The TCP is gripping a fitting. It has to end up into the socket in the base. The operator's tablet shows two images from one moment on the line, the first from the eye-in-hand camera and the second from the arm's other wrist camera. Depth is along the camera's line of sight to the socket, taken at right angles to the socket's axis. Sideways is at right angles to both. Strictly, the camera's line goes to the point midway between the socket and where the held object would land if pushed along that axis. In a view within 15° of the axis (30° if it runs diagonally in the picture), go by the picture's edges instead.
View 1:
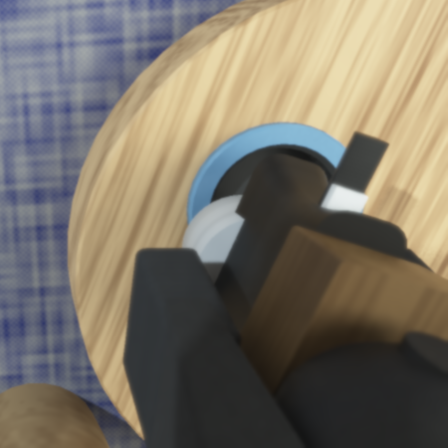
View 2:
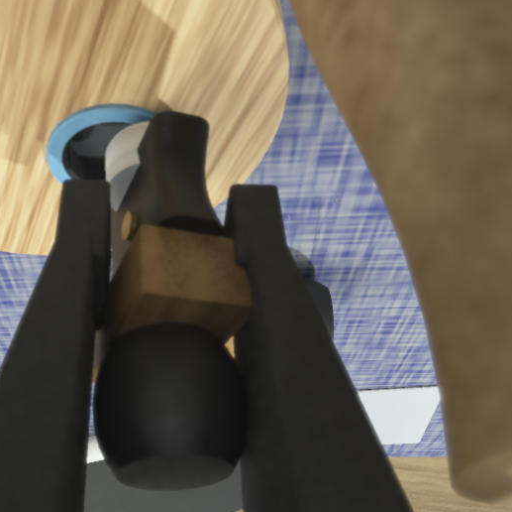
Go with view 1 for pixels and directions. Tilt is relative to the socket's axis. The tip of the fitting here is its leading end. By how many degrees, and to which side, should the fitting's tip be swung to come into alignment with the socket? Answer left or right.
2 degrees, left
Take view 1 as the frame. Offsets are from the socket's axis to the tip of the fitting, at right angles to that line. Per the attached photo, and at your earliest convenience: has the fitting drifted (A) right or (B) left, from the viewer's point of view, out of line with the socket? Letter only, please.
B
